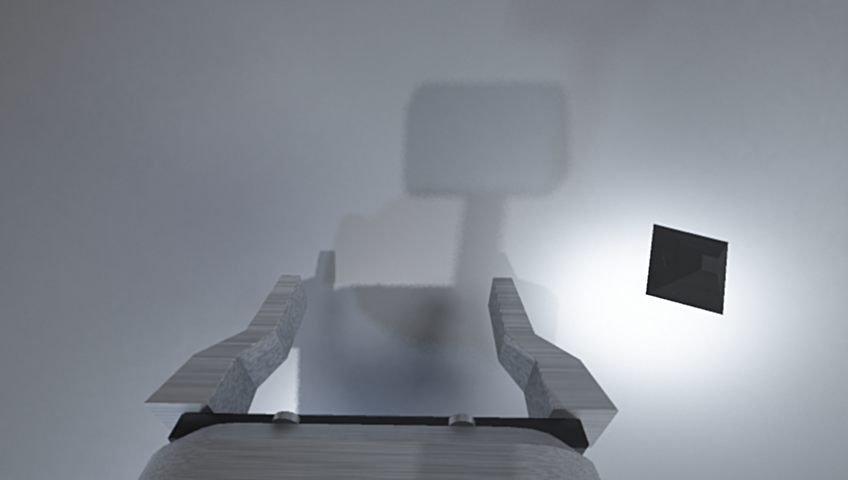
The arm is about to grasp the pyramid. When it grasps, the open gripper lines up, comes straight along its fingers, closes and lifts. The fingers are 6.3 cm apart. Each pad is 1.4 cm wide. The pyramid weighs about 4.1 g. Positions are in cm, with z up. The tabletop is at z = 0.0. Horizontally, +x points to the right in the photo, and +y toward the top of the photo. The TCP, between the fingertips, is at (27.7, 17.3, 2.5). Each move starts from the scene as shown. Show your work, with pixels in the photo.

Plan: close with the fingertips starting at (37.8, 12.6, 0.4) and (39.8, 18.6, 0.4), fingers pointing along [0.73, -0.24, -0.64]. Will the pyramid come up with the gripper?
Open fingertips: (672, 421) and (695, 260)
Their height above the table: 0.4 cm
Way in: a finger hits the pyramid at (671, 238).
Answer: No.

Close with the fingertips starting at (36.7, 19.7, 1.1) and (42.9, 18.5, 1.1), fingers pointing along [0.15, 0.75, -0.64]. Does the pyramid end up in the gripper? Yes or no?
Open fingertips: (627, 231) and (792, 262)
Their height above the table: 1.1 cm
Way in: clear.
The fingers overlap it by 0.8 cm from their tips.
They meet a corner or a slope.
That's too steep for friction to hold.
Answer: No

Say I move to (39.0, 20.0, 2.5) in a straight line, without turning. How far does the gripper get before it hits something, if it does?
Path of the gripper's tip: (397, 291) to (715, 212)
Height above the table: 2.5 cm to 2.5 cm
Nothing is in the way.
Answer: All the way
